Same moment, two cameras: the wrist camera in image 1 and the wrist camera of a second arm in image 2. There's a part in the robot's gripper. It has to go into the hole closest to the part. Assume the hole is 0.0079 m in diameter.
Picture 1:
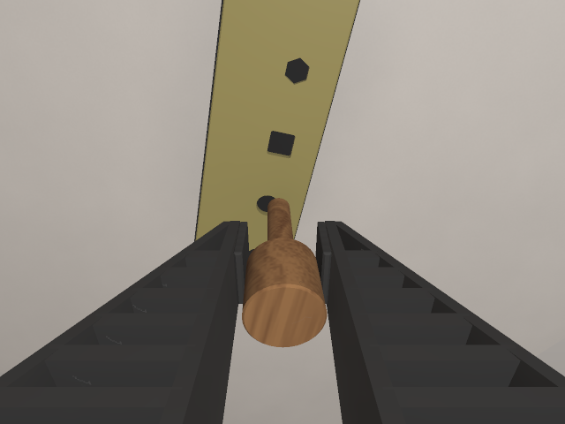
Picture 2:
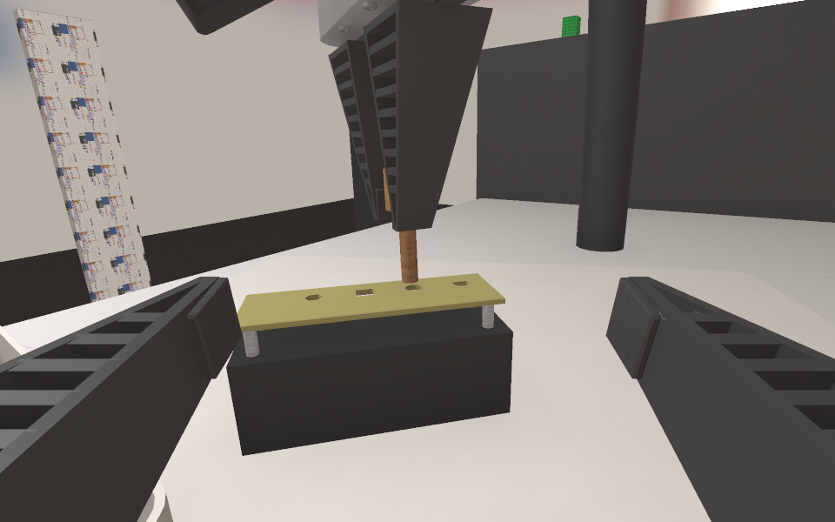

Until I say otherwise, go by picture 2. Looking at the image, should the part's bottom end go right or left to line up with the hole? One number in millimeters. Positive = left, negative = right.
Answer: -1.6
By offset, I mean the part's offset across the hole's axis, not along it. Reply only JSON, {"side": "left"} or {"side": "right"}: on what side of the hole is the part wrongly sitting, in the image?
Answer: {"side": "left"}
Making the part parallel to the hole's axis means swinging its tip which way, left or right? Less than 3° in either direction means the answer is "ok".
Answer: ok
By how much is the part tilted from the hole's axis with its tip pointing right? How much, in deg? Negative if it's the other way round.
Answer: 0.8
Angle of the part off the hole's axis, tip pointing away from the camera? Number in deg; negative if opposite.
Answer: -1.8
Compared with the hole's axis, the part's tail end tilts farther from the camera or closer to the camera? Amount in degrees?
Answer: Farther, 1.8°
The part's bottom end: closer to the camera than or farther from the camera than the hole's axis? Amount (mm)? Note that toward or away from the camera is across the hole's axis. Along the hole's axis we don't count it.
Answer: Farther, 3.5 mm
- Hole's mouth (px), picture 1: (267, 205)
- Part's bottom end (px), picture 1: (278, 207)
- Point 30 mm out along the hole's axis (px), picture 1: (263, 256)
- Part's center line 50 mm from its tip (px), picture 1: (284, 315)
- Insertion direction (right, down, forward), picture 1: [0.00, -0.47, 0.88]
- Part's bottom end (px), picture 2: (410, 280)
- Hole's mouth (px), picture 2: (413, 287)
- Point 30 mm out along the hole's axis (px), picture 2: (411, 222)
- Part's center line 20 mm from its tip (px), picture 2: (407, 238)
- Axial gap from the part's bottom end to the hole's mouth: 2.1 mm
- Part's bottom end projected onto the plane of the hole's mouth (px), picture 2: (410, 285)
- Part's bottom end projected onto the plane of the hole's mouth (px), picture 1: (278, 205)
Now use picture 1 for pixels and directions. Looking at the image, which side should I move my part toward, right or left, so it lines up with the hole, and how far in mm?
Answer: Left, 3.9 mm
